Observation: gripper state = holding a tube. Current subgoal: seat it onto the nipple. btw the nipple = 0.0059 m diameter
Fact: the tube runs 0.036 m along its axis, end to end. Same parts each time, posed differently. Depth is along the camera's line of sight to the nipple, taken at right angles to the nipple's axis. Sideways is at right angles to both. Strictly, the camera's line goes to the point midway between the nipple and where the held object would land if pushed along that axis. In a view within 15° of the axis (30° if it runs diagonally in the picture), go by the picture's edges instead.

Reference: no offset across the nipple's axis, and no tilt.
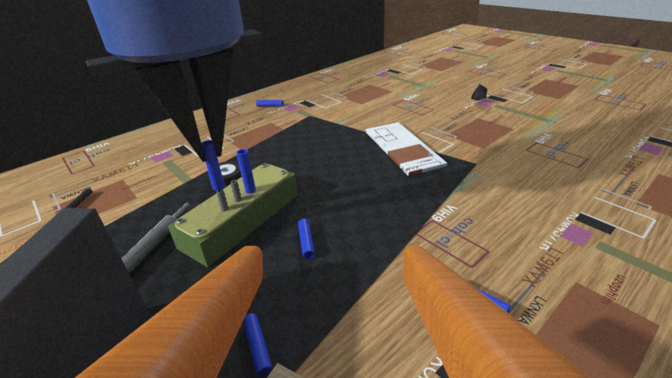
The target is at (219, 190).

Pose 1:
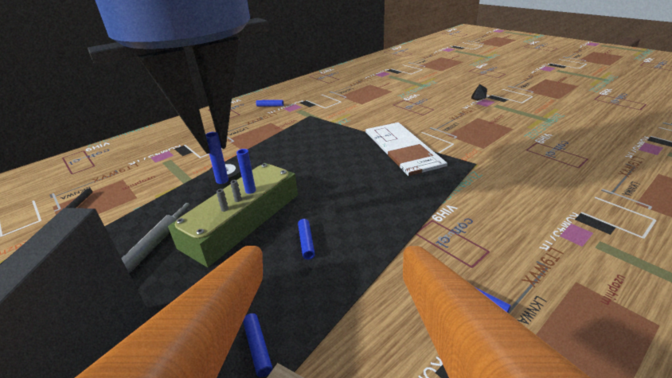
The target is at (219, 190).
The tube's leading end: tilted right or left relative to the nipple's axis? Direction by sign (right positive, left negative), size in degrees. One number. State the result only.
-1
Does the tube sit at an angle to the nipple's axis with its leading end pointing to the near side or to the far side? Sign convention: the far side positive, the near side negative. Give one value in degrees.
0
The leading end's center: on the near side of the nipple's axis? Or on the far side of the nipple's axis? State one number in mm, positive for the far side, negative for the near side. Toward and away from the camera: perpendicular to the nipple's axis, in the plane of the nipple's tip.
-3.7

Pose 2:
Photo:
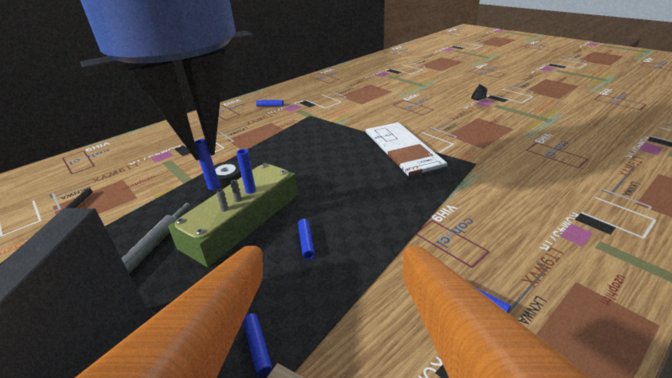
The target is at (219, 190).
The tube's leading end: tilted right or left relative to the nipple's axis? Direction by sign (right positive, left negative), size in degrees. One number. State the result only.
+2
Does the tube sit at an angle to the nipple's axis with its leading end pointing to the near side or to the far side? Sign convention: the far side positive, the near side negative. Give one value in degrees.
-7
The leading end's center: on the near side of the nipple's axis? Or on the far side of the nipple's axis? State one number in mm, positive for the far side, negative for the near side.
+3.8

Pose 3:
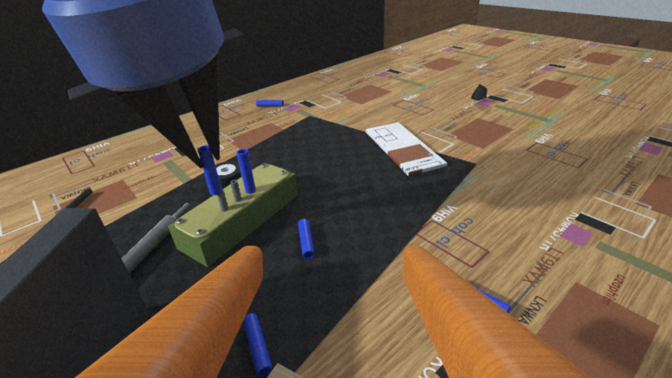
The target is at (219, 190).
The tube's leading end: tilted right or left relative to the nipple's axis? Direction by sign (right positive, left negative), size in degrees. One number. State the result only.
0
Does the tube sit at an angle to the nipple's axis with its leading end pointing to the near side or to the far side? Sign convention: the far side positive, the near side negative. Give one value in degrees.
0
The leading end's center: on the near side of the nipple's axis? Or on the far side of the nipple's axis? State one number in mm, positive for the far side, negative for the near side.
-0.9

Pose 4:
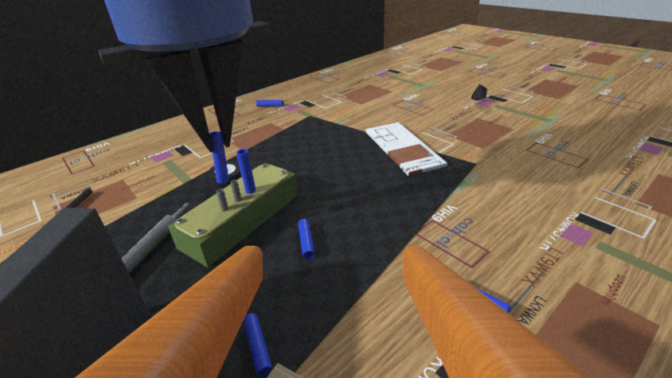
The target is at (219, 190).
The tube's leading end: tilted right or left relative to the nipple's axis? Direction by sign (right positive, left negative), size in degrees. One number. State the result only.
-5
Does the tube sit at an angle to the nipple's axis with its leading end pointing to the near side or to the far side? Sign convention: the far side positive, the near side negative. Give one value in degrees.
-8
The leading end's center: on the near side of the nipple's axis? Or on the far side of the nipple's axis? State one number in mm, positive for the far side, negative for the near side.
+0.8

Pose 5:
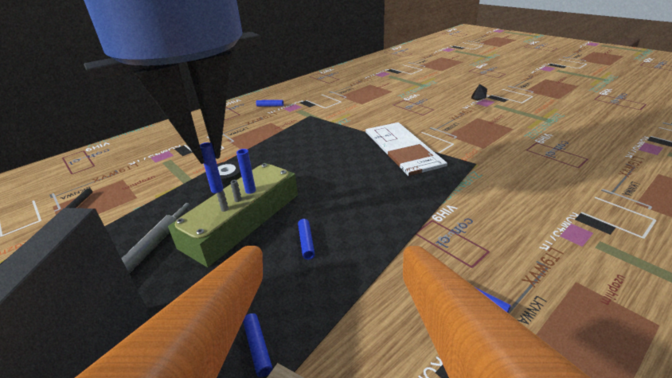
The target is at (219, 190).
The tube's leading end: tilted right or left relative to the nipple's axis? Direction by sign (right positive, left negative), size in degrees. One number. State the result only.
0
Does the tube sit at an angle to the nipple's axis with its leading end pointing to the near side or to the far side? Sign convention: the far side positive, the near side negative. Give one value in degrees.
-2
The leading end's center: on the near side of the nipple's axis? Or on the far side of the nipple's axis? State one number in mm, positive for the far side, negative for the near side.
-1.0

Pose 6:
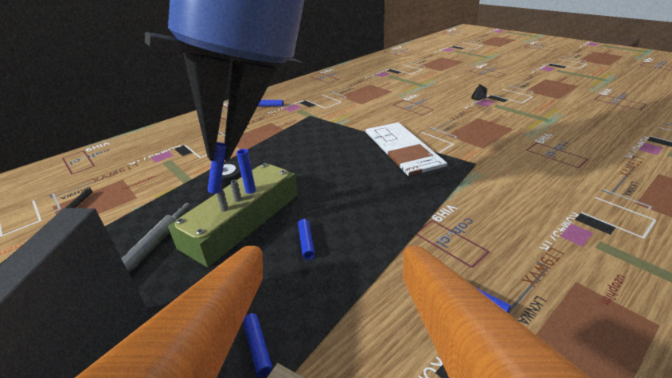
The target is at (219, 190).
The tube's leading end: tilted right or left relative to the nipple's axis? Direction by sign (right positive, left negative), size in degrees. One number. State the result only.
-20
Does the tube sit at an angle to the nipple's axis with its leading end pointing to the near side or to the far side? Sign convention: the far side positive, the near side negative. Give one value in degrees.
-4
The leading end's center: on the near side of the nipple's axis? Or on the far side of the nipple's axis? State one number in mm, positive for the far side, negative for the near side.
-0.9
